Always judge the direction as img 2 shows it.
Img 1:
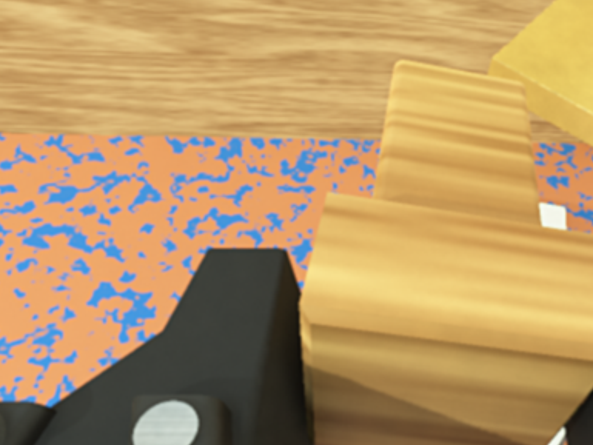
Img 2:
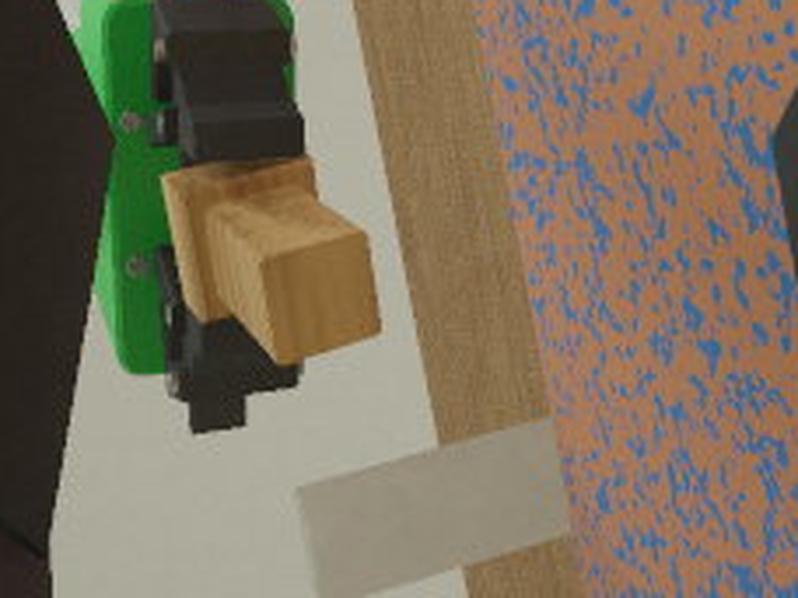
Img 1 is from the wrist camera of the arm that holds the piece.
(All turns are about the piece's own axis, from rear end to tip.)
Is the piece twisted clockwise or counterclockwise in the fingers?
Counterclockwise

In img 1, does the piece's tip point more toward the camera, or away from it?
Away

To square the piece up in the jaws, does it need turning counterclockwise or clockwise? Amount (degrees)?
9° clockwise
